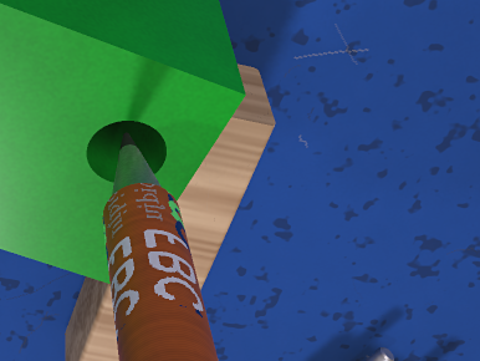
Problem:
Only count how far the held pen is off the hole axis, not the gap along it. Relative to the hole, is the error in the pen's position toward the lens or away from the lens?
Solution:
Toward the lens
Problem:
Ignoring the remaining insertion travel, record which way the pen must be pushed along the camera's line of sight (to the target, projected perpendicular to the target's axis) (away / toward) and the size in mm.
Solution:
Away, 3.6 mm
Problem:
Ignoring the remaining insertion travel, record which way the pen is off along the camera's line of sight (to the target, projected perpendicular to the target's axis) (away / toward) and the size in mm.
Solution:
Toward, 3.6 mm
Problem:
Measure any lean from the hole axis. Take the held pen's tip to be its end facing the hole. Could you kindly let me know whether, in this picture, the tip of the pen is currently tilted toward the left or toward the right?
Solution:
The tip is tilted toward the left.
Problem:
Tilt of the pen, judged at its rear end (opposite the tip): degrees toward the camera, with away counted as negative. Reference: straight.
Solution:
10°
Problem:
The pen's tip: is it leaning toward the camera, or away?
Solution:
away
